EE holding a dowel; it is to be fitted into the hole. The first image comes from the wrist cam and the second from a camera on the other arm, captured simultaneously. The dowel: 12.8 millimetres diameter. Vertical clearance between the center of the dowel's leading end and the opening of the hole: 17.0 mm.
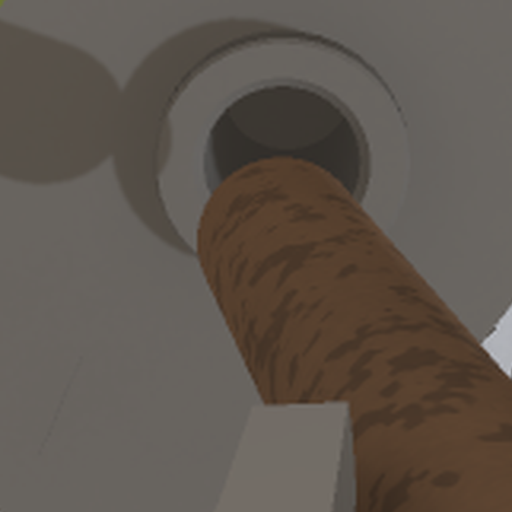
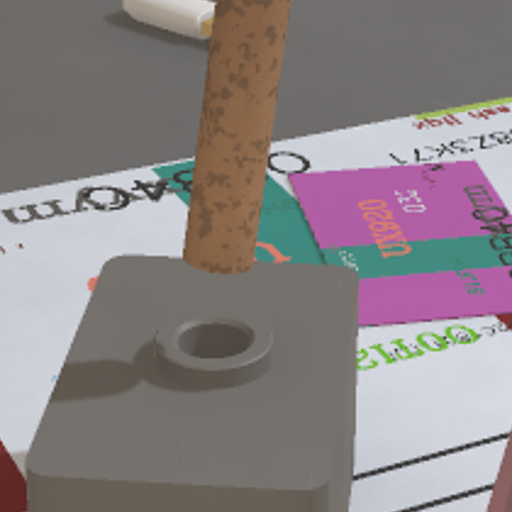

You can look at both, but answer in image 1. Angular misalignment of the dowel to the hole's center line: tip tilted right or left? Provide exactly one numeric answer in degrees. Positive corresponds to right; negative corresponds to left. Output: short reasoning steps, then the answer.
Tip at [279, 238]
50 mm back along its center line: [417, 452]
If it were straight, that would be at [263, 475]
The difference has a component of 154.4 px right
At about 18.6 px/mm, that's 154.4 / 18.6 = 8.3 mm
Its rear end leans asin(8.3 / 50) = 10° that way, so its tip points left
Answer: -10

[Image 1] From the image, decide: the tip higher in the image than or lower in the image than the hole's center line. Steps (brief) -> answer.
Tip at [279, 238], hole at [282, 165]
Gap along the axis ≈ 17.0 mm
Pushed straight in, it lands at [282, 187]
Its miss has a component of 22.5 px down in the image
Scale that way ≈ 11.4 px/mm
Offset = 22.5 / 11.4 = 2.0 mm
Answer: Lower
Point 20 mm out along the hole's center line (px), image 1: [278, 222]
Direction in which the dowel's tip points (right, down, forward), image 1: [-0.25, -0.12, 0.96]
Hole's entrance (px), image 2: [213, 337]
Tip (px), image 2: [217, 260]
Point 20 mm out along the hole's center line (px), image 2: [212, 240]
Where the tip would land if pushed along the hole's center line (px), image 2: [218, 342]

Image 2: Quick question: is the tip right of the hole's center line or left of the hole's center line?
Right
